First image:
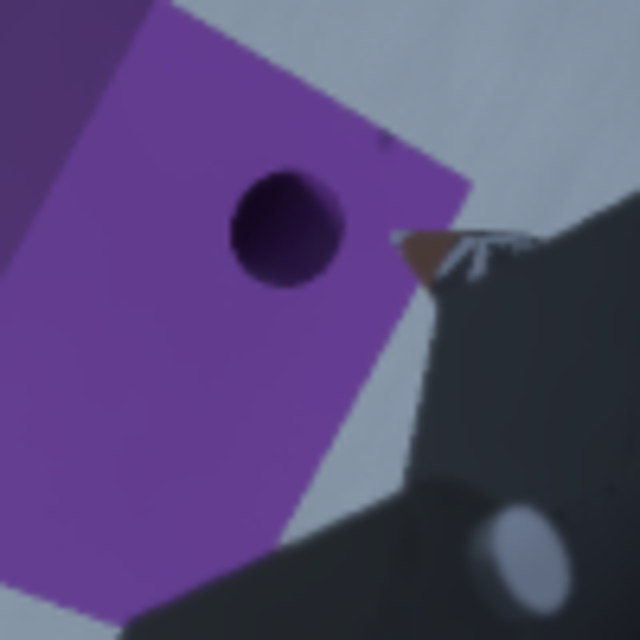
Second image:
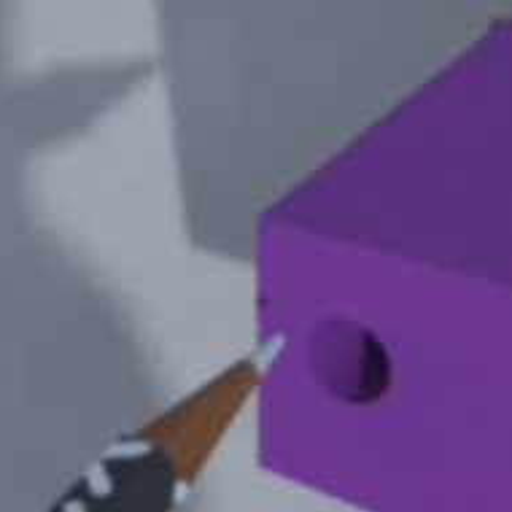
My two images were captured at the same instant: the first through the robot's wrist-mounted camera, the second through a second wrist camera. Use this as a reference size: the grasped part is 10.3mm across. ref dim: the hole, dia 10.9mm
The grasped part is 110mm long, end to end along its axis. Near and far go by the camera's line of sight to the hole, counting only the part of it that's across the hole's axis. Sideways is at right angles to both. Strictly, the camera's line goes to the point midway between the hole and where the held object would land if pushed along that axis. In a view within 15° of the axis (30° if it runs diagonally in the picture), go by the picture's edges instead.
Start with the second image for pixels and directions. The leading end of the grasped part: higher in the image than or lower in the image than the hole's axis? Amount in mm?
7 mm higher

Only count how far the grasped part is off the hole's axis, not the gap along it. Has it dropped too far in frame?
No

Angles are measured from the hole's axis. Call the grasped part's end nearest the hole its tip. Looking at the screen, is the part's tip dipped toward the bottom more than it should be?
No

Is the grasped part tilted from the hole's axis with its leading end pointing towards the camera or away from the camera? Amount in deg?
5° towards

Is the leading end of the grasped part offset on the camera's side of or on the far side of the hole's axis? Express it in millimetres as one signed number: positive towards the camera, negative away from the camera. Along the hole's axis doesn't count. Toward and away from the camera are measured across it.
2

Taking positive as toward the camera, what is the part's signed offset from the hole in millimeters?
+2 mm
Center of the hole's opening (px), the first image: [288, 229]
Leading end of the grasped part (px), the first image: [395, 236]
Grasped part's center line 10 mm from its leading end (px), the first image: [434, 257]
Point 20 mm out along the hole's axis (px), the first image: [379, 280]
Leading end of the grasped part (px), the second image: [279, 338]
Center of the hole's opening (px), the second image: [347, 362]
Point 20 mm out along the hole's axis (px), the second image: [237, 461]
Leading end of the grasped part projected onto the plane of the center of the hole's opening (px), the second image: [318, 304]
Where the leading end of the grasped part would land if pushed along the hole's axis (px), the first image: [363, 220]
